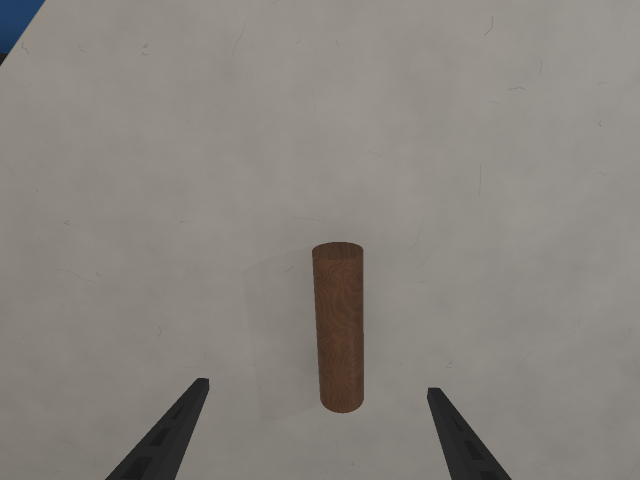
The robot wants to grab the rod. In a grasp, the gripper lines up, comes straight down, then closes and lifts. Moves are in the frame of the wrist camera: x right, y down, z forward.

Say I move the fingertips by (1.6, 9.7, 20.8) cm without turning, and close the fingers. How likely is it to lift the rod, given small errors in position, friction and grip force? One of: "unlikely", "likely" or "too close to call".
unlikely
